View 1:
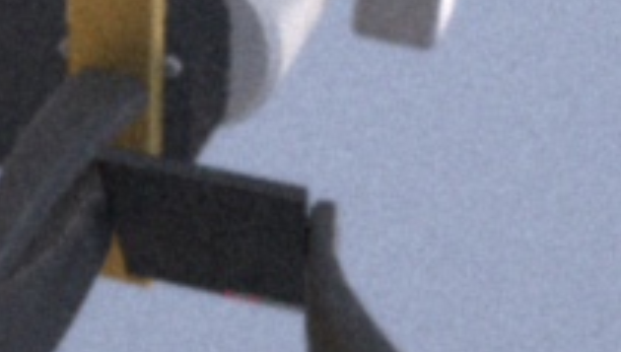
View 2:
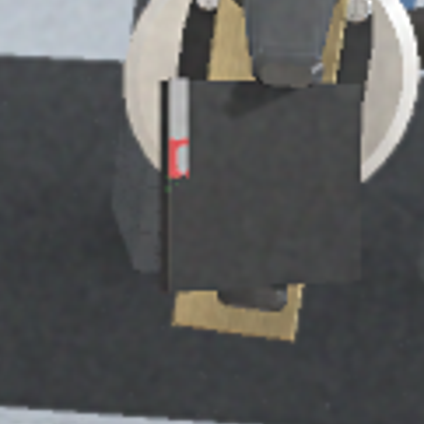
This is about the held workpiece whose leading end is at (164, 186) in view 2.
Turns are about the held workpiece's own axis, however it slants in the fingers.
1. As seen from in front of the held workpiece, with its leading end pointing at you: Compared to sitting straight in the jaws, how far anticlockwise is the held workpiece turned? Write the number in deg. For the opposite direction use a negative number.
11

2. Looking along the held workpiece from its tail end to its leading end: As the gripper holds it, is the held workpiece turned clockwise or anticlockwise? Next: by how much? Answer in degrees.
11 degrees clockwise

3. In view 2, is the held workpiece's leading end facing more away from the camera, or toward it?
toward

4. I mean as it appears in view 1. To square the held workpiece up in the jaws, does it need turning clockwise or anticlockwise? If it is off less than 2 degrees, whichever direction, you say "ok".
anticlockwise
